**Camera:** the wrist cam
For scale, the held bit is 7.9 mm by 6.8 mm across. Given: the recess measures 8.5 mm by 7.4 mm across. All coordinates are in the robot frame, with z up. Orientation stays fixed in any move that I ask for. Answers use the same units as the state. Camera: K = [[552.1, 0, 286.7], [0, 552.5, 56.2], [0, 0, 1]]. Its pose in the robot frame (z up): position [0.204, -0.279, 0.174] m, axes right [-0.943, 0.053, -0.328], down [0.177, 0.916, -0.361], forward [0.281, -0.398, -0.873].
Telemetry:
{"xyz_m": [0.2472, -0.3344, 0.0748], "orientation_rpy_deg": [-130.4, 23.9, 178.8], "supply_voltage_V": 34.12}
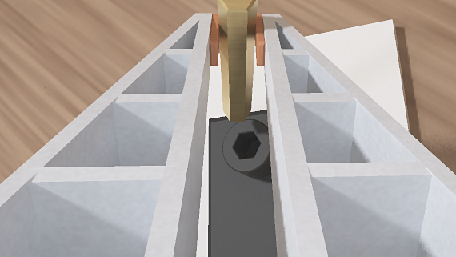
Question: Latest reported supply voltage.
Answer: 34.12 V
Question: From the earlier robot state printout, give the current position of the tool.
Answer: [0.2472, -0.3344, 0.0748]
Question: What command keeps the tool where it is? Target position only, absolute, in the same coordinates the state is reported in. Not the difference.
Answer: [0.2472, -0.3344, 0.0748]
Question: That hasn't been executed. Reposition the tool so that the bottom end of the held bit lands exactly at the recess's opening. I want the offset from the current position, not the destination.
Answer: [0.0006, 0.0079, -0.0075]
